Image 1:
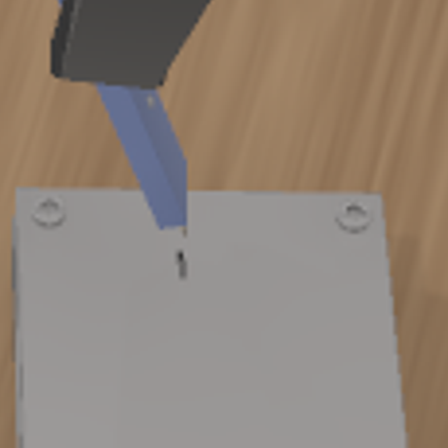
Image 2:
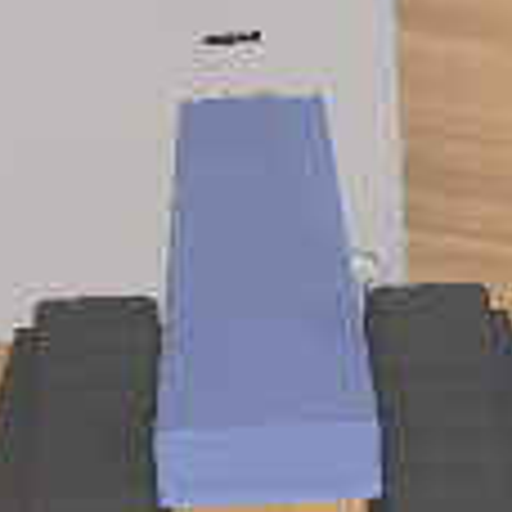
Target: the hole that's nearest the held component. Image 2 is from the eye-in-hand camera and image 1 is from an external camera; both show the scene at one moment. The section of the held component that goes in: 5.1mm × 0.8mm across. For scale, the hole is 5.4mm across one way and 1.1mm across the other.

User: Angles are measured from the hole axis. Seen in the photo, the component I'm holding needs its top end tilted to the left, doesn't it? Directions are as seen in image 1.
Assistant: No

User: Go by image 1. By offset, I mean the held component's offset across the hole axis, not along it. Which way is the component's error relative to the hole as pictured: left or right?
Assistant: Left

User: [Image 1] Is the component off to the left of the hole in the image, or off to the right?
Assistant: It's off to the left.

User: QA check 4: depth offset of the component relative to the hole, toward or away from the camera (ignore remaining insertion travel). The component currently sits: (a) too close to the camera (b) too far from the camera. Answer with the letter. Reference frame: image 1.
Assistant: b
